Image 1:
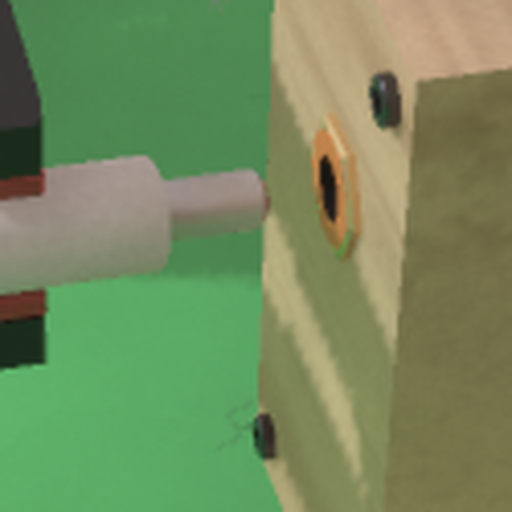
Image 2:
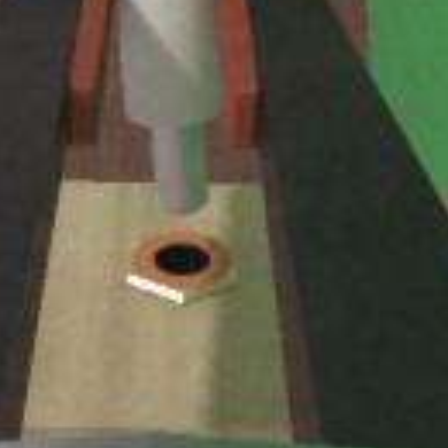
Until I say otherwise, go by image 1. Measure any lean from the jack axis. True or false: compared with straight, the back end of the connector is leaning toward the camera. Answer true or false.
true
